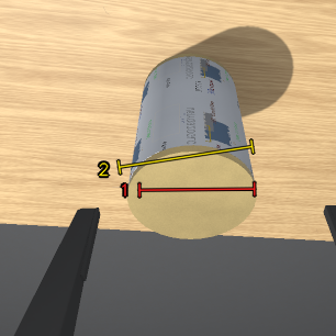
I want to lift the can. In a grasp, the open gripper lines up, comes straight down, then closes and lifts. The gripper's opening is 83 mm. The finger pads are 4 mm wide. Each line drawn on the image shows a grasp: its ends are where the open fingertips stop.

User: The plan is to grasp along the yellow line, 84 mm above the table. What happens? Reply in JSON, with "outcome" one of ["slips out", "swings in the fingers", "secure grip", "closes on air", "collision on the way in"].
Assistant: {"outcome": "secure grip"}
